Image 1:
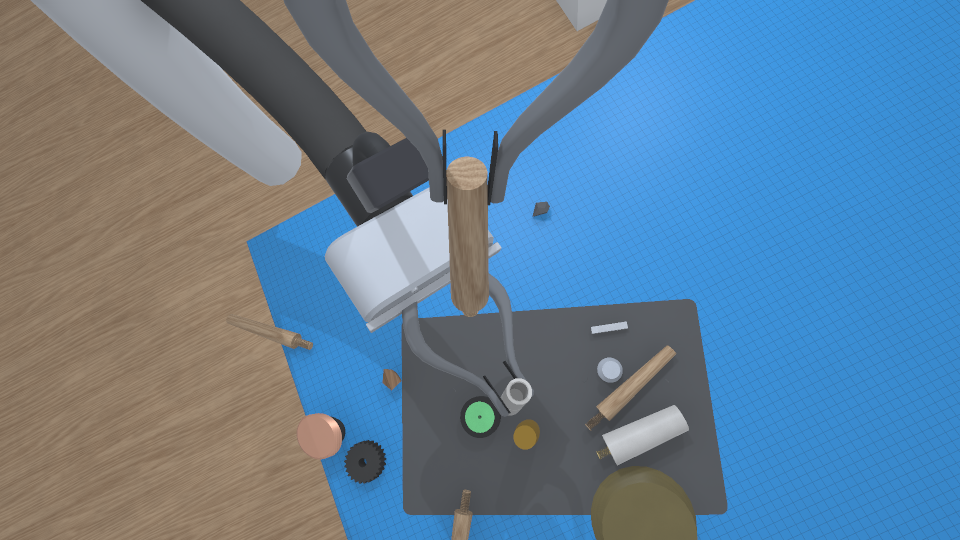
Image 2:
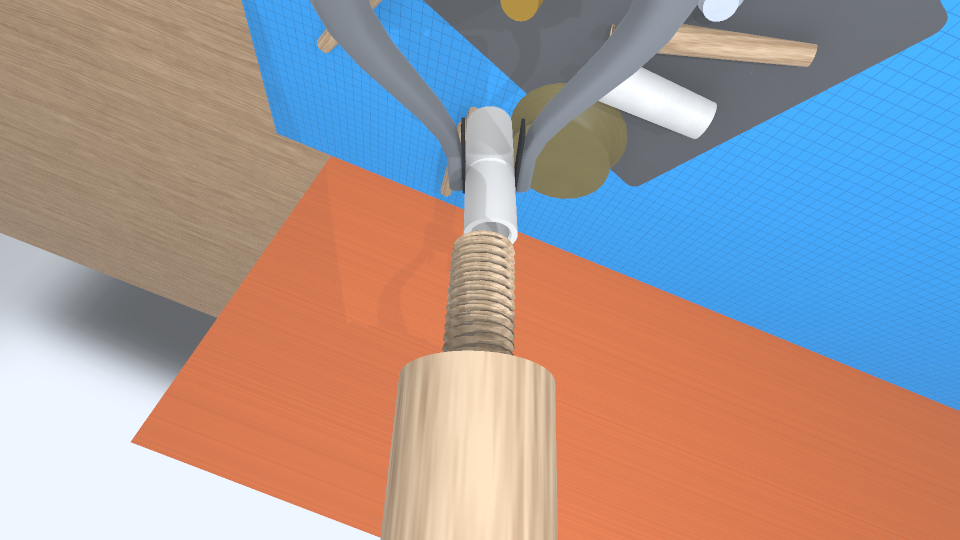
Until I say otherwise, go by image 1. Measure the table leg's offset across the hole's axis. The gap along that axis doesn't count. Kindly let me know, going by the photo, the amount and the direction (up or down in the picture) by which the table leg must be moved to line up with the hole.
Down, 38 mm
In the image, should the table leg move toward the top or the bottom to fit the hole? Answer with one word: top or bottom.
bottom
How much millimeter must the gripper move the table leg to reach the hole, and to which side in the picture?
33 mm to the right
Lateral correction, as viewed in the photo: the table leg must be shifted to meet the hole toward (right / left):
Right
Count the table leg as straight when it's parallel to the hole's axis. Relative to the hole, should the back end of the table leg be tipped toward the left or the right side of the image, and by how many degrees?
Toward the right side, 3 degrees
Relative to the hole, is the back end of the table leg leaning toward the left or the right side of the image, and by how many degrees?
Toward the left side, 3 degrees
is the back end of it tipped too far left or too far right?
left
